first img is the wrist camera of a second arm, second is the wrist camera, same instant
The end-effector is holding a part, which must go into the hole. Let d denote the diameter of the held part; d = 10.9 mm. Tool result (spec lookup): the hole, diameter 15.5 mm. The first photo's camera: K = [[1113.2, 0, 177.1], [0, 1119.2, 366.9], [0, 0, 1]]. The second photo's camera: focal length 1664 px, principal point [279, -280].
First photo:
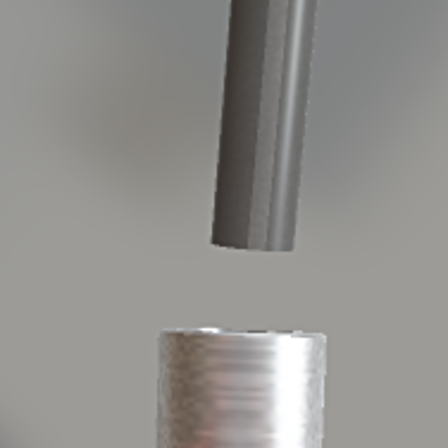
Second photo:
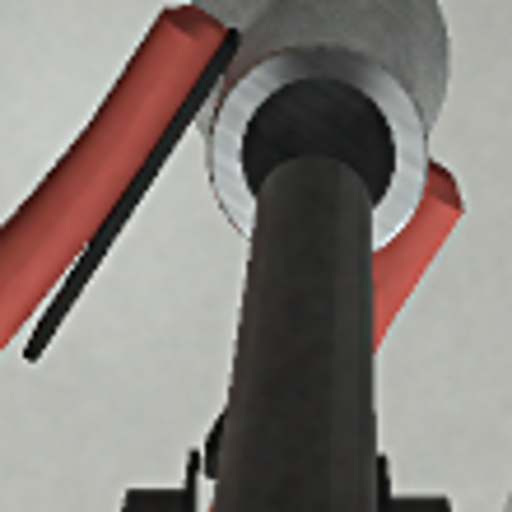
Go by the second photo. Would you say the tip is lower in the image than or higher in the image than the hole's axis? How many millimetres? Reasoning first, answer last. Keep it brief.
Tip at [313, 210], hole at [318, 155]
Gap along the axis ≈ 11.1 mm
Pushed straight in, it lands at [313, 180]
Its miss has a component of 24.9 px down in the image
Scale that way ≈ 10.07 px/mm
Offset = 24.9 / 10.07 = 2.5 mm
Answer: 2.5 mm lower
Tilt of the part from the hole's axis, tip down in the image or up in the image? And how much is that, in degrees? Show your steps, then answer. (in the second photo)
Tip at [313, 210]
30 mm back along its center line: [303, 380]
If it were straight, that would be at [316, 320]
The difference has a component of 61.2 px down in the image
At about 13.39 px/mm, that's 61.2 / 13.39 = 4.6 mm
Its rear end leans asin(4.6 / 30) = 9° that way, so its tip points up in the image
Answer: 9° up
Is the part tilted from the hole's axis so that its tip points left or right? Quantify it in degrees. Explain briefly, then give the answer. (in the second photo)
Tip at [313, 210]
30 mm back along its center line: [303, 380]
If it were straight, that would be at [316, 320]
The difference has a component of 13.5 px left
At about 13.3 px/mm, that's 13.5 / 13.3 = 1.0 mm
Its rear end leans asin(1.0 / 30) = 2° that way, so its tip points right
Answer: 2° right
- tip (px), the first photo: [252, 246]
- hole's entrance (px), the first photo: [242, 331]
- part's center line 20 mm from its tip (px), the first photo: [266, 88]
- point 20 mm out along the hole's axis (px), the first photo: [247, 179]
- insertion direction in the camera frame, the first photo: [-0.03, 1.00, 0.05]
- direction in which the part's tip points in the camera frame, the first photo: [-0.08, 0.98, 0.20]
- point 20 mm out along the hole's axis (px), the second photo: [320, 210]
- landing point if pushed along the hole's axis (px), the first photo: [249, 331]
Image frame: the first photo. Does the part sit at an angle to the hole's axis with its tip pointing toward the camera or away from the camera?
away
